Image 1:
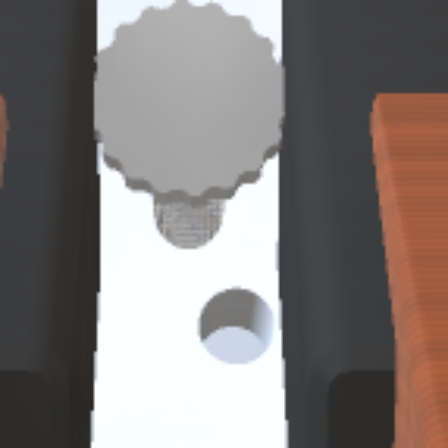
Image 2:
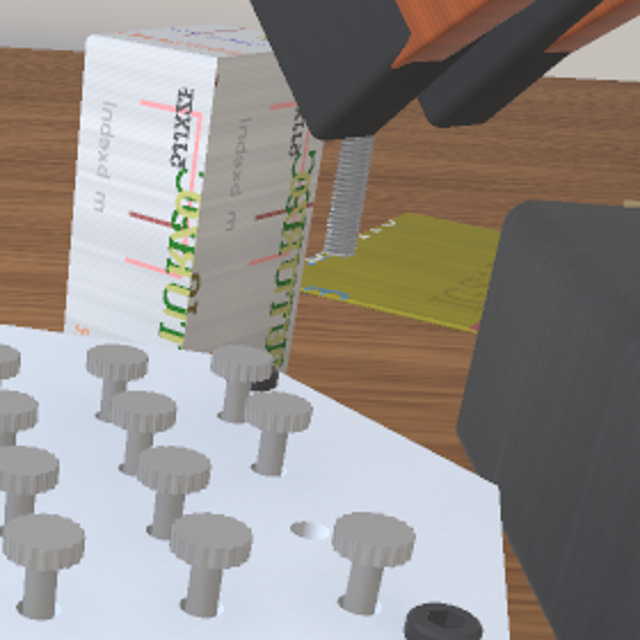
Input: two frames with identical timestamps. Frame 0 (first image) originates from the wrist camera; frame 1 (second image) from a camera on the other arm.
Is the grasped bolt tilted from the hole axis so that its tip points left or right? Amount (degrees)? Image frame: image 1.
0 degrees
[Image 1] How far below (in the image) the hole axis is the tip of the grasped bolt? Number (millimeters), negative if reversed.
-0.3
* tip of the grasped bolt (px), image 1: (188, 215)
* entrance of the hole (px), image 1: (236, 326)
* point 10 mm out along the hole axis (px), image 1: (240, 295)
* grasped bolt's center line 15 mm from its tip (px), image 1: (188, 136)
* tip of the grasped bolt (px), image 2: (339, 252)
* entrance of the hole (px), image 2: (310, 530)
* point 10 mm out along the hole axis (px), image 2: (326, 440)
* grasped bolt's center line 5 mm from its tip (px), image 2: (348, 197)
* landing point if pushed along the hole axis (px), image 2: (290, 534)
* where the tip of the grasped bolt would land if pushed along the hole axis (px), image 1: (188, 320)
